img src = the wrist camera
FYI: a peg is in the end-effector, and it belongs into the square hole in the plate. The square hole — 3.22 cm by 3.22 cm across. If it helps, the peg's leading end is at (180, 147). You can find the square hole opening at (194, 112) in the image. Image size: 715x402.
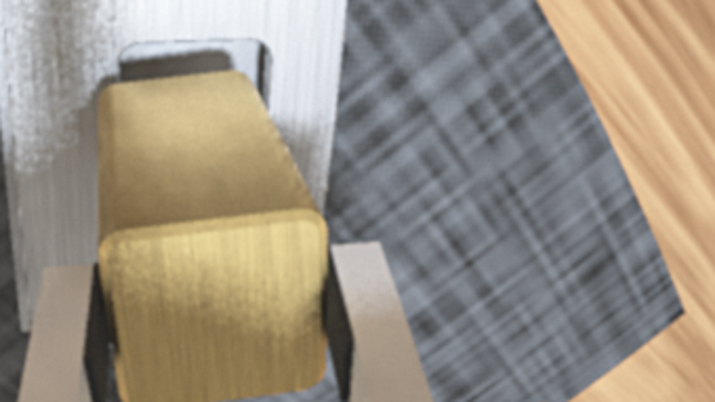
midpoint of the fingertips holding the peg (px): (213, 283)
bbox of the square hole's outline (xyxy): [119, 40, 271, 180]
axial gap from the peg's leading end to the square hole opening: 10.7 mm
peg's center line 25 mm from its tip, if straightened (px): (200, 211)
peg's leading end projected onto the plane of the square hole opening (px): (173, 124)
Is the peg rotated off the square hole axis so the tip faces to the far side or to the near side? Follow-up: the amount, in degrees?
far side, 6.0°
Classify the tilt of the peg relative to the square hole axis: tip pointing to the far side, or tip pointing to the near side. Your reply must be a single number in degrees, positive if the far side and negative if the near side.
+6.0
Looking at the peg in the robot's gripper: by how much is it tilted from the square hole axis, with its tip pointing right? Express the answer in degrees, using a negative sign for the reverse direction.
+1.5
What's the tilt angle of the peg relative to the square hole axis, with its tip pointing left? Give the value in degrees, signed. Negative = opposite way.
-1.5
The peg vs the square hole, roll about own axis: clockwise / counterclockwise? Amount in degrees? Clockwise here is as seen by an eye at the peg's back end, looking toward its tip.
counterclockwise, 5.8°
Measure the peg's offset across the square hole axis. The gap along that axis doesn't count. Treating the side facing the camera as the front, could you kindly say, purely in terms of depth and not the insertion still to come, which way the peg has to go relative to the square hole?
Toward the front
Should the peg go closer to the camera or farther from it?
Closer
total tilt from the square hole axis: 6.2°
